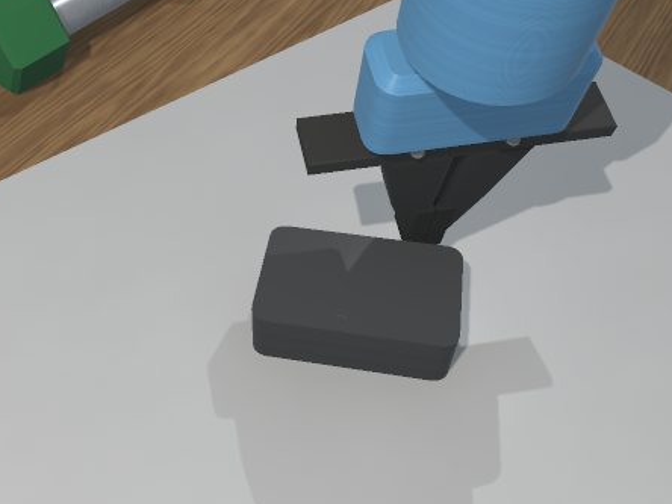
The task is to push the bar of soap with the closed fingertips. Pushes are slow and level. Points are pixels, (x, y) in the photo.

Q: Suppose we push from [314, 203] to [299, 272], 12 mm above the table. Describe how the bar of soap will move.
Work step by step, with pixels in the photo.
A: In the photo, it goes mostly down.
The center of mass is at [357, 300].
The push's line passes left of the center of mass.
Pushing down, left of the center of mass, turns it counterclockwise.
Answer: It slides, and turns counterclockwise by about 25° (seen from above).
